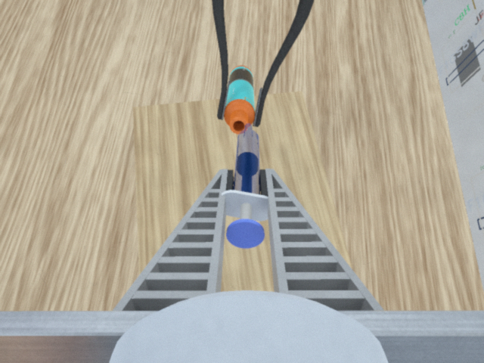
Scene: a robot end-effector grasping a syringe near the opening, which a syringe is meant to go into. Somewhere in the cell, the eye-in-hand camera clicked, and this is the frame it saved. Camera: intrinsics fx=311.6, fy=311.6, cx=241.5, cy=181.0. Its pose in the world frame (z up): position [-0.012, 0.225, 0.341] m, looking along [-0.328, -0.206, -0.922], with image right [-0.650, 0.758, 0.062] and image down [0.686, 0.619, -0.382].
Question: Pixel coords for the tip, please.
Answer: [248, 126]
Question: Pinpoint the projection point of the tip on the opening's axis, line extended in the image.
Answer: [238, 137]
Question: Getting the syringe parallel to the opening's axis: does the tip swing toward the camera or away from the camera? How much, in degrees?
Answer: away, 2 degrees
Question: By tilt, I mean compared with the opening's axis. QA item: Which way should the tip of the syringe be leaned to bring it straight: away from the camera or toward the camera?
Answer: The tip should be leaned 2° away from the camera.
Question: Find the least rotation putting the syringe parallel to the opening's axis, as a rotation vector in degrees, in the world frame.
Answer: [1, -2, 1]
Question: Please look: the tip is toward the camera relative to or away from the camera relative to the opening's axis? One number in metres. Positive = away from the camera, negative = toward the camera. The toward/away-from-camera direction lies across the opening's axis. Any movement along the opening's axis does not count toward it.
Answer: -0.007
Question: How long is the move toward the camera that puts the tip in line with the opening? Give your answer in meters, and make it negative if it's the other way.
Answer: -0.007
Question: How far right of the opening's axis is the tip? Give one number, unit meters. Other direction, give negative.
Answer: 0.006
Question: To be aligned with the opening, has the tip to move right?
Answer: no
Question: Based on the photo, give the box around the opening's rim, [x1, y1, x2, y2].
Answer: [233, 120, 244, 131]
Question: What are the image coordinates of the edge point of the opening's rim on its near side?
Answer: [238, 120]
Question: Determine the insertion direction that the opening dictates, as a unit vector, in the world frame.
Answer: [-0.67, -0.51, -0.54]
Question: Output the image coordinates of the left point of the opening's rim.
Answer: [233, 125]
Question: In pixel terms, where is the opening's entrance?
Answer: [238, 126]
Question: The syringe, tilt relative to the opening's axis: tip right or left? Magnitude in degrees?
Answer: right, 1 degree
